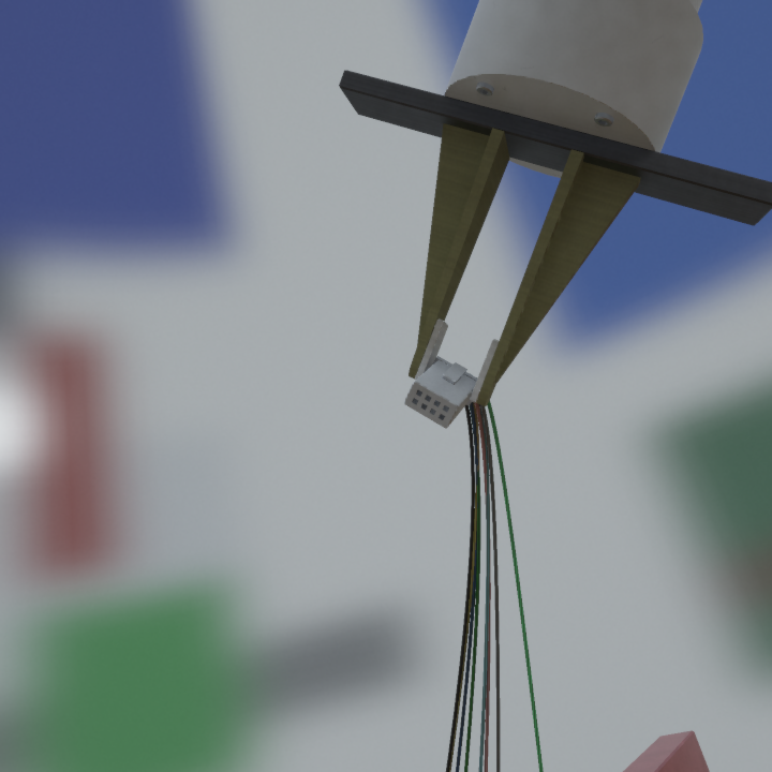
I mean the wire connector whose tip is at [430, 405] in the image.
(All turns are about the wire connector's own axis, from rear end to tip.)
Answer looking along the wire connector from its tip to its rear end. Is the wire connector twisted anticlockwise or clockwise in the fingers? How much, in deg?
Clockwise, 9 degrees

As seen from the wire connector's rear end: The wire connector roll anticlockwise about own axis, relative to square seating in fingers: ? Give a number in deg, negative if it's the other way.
9
